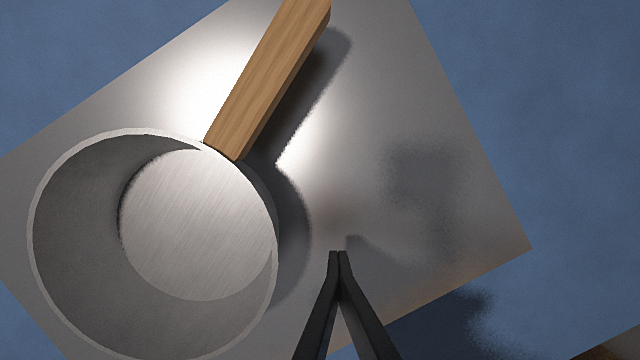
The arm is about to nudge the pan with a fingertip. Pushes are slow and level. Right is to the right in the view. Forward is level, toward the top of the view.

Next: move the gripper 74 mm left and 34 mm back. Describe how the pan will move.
It slides, and turns clockwise by about 25° (seen from above).
